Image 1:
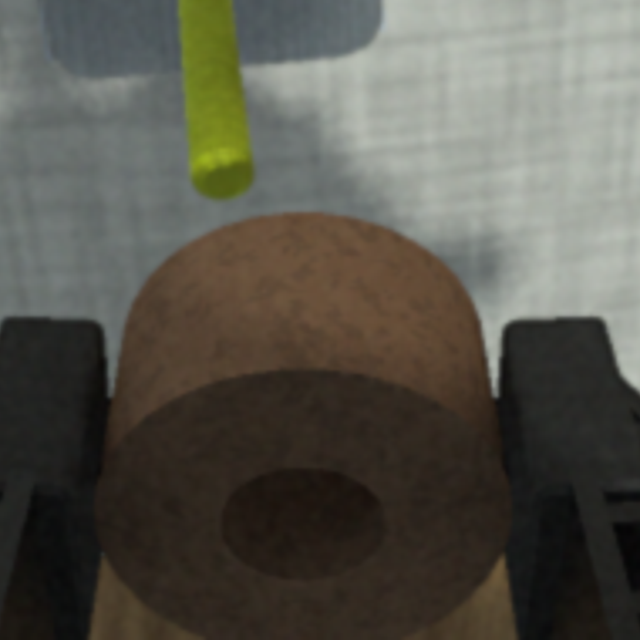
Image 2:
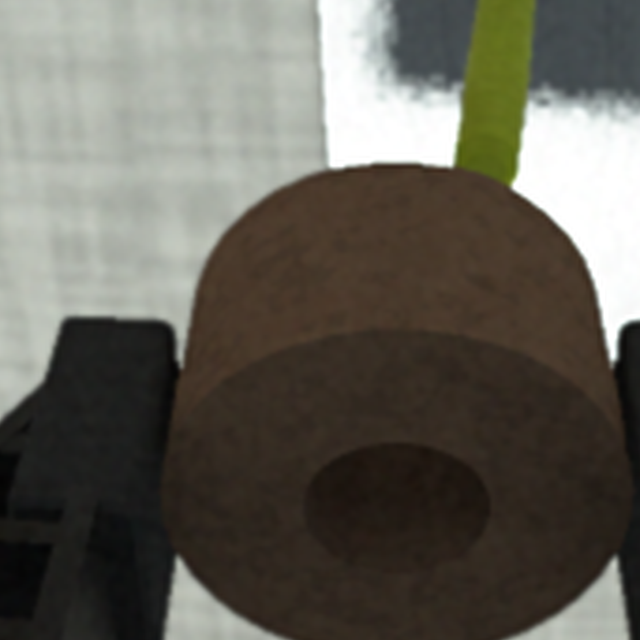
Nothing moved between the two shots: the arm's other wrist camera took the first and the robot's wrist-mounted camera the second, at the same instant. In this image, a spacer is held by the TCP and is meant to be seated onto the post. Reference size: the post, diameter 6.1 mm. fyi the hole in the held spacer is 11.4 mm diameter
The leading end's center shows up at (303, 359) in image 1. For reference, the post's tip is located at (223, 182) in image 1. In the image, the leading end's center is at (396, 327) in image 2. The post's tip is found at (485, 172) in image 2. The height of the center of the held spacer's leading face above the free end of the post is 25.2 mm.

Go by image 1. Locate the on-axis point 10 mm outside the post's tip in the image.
(230, 248)
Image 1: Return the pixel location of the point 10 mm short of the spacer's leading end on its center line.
(303, 439)
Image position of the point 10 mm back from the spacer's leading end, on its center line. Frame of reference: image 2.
(396, 415)
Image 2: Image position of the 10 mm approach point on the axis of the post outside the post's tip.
(477, 228)
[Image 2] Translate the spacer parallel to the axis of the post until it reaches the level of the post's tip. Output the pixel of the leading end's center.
(428, 171)
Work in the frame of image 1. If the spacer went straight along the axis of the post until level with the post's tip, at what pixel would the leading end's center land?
(274, 179)
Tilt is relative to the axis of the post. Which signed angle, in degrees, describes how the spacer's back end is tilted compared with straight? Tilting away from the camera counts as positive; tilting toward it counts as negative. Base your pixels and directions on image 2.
+4°
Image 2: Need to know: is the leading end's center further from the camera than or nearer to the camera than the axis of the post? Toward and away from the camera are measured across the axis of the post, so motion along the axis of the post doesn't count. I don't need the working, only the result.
further
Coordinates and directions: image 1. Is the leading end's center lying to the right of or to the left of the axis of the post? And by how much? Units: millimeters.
4.8 mm right
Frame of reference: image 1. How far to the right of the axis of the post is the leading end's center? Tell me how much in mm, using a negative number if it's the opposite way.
4.8
